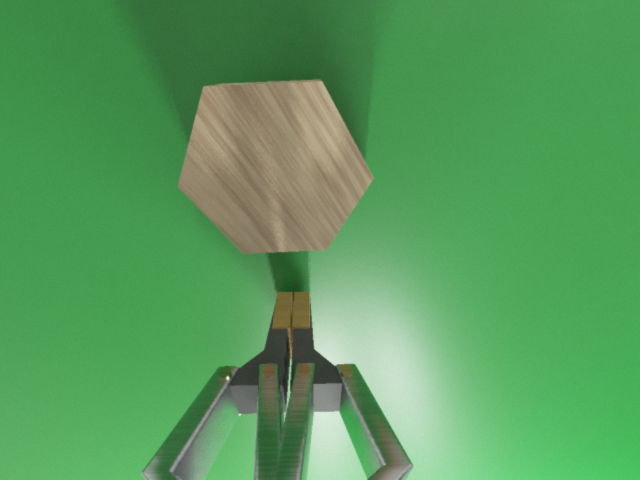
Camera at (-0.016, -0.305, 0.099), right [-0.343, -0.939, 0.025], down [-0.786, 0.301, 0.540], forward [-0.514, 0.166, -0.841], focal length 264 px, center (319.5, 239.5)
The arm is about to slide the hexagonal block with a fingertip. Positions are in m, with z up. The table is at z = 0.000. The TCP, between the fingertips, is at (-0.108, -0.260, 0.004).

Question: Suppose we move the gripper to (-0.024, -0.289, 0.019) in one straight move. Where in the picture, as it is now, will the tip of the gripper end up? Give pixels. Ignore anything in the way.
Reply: (270, 124)

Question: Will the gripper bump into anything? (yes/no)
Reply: yes
